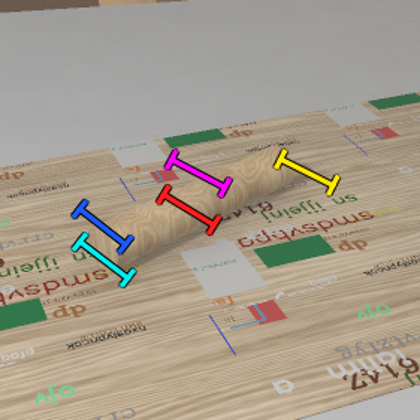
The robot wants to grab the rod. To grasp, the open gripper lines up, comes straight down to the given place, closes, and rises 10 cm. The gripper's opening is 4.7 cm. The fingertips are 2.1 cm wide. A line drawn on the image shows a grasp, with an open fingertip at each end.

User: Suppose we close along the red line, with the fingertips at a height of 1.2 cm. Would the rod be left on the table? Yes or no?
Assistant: No
